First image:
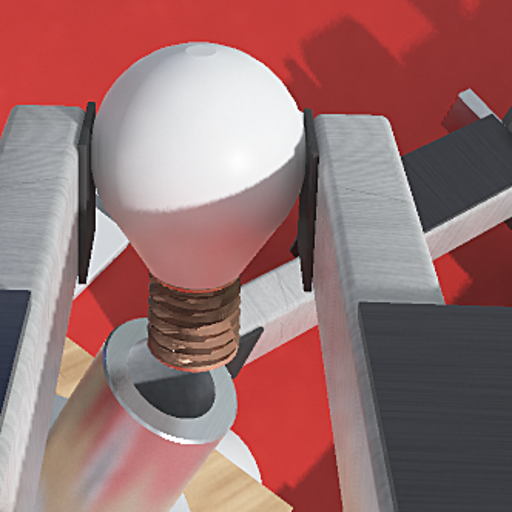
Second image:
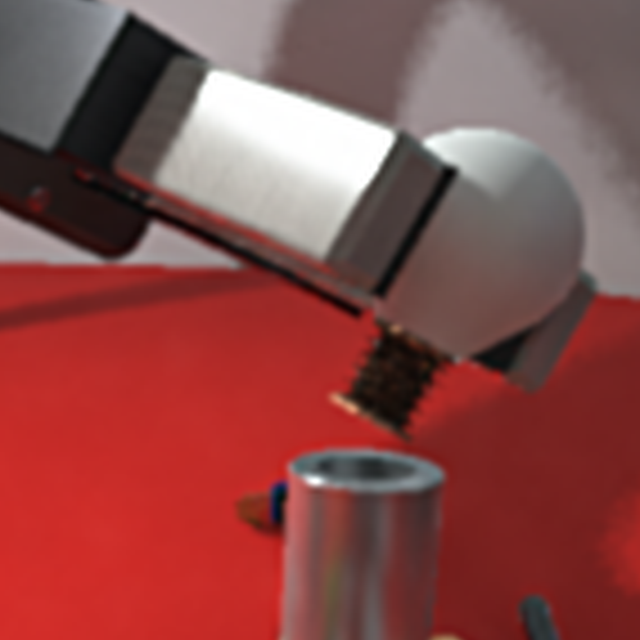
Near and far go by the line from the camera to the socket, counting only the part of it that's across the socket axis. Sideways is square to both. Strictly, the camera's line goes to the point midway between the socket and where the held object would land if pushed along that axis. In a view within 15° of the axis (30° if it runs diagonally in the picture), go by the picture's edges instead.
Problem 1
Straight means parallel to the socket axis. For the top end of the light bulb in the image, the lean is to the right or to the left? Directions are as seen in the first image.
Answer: left

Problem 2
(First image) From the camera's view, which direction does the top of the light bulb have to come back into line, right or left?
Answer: Right

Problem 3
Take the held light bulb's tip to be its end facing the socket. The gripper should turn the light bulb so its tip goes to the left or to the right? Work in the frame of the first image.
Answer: So the tip goes to the left.
